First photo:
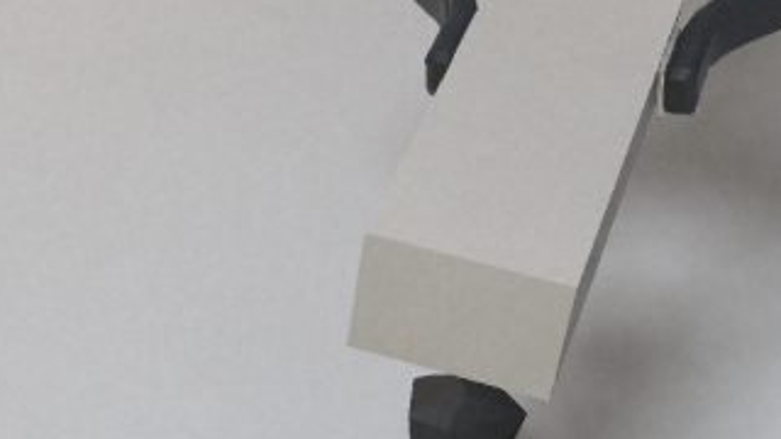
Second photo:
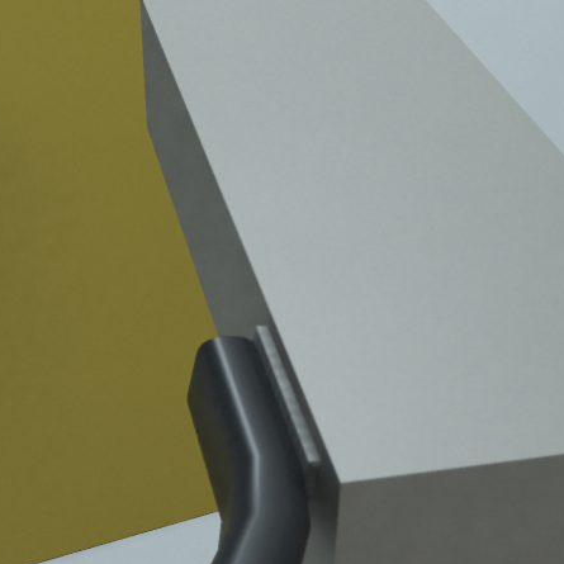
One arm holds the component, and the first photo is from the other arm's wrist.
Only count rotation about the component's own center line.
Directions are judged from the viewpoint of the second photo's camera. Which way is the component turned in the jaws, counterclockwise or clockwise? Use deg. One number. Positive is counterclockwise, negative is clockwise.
11
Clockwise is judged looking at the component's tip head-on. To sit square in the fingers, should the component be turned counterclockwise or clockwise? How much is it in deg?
11° counterclockwise
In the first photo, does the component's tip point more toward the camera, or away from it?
toward
